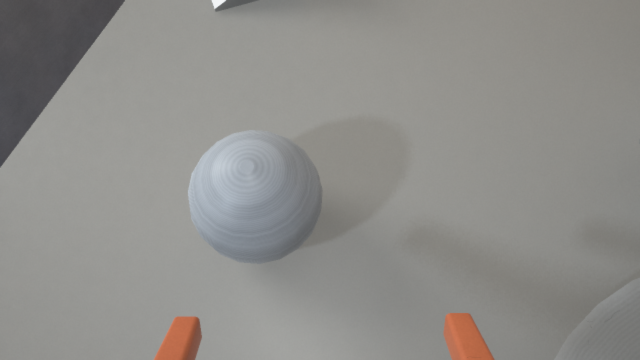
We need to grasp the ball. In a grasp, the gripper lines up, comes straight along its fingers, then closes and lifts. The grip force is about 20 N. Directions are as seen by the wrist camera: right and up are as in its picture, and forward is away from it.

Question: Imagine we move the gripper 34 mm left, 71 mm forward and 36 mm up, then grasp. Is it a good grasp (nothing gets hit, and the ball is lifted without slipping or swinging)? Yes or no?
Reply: Yes
